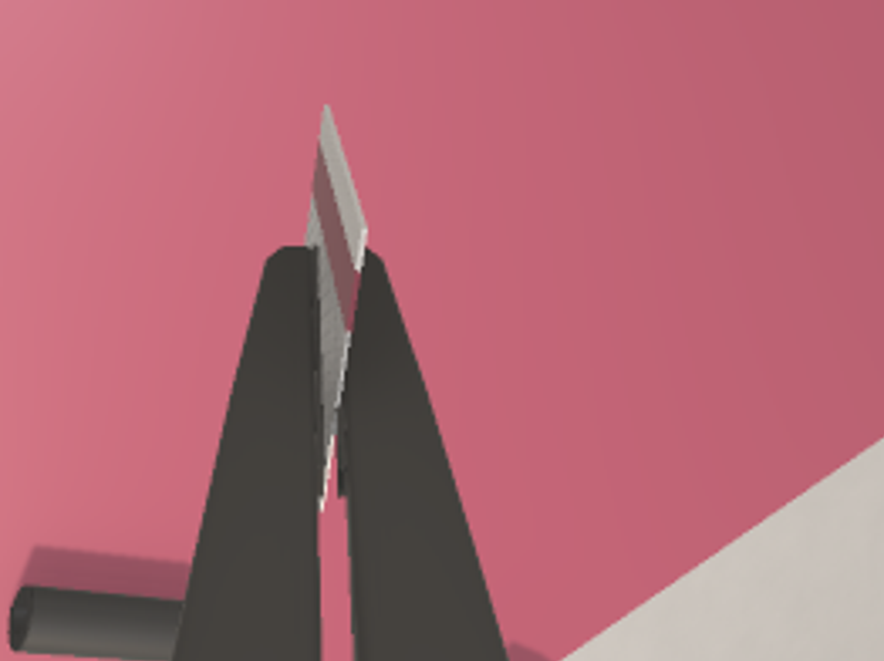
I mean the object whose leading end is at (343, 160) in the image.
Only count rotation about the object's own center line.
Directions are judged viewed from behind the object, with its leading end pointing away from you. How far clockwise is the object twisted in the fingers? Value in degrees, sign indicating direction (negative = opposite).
+5.5
